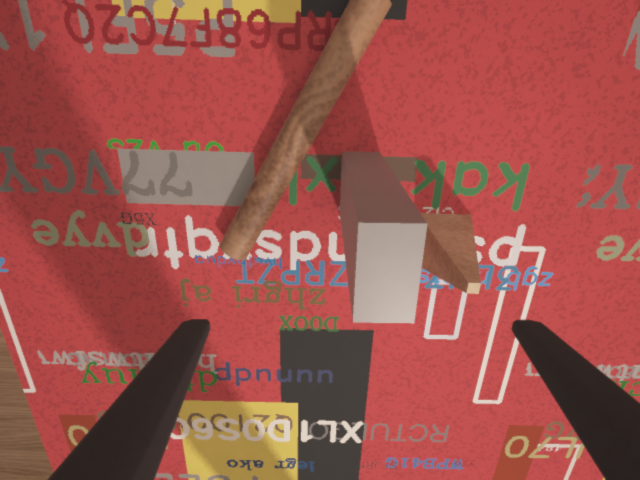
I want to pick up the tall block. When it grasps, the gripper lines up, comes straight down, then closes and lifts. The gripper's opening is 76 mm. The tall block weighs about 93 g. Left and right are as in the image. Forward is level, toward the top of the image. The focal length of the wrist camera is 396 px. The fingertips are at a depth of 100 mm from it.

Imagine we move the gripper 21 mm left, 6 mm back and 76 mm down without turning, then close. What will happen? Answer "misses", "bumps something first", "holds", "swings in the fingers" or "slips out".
bumps something first
